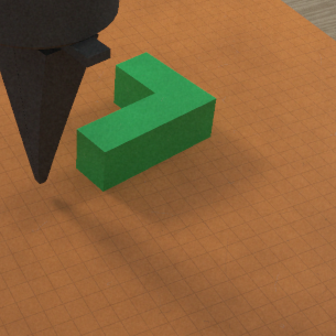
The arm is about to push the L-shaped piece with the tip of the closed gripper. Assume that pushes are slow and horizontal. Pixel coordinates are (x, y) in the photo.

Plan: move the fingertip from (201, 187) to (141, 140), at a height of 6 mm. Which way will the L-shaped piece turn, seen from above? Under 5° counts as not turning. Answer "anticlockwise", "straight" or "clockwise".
clockwise
